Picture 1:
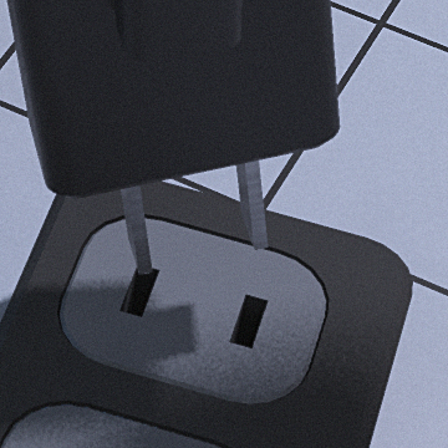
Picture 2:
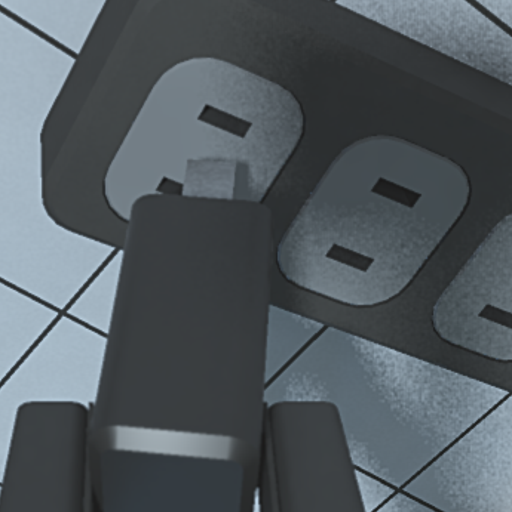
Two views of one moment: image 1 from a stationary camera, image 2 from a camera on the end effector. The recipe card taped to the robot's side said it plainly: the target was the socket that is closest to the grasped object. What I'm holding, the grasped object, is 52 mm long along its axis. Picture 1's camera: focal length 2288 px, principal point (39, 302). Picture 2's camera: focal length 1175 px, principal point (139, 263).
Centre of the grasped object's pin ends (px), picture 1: (197, 245)
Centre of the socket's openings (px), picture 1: (194, 305)
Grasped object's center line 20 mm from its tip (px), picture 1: (178, 96)
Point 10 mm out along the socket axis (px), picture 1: (204, 246)
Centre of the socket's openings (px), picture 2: (203, 157)
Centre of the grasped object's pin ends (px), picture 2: (209, 199)
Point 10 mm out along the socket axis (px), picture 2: (212, 194)
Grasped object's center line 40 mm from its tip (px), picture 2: (181, 440)
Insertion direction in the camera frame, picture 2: [-0.08, -0.58, 0.81]
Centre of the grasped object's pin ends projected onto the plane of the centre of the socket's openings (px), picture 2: (201, 161)
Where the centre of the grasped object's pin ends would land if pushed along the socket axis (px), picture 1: (187, 304)
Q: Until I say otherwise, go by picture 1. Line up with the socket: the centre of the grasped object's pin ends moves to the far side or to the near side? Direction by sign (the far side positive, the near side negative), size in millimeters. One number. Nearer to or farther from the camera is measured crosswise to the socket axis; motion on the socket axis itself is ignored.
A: 0.0
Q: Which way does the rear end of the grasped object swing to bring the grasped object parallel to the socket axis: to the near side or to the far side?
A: Near side
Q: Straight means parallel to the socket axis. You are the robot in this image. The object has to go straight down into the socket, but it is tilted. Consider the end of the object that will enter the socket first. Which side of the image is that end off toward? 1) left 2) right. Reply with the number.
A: 2
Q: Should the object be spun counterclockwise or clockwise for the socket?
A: Clockwise
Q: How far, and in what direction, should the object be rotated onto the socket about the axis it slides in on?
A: 27 degrees clockwise
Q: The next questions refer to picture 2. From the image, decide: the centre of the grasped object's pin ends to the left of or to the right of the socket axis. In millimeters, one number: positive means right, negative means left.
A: -0.4
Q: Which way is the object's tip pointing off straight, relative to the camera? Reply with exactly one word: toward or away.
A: toward
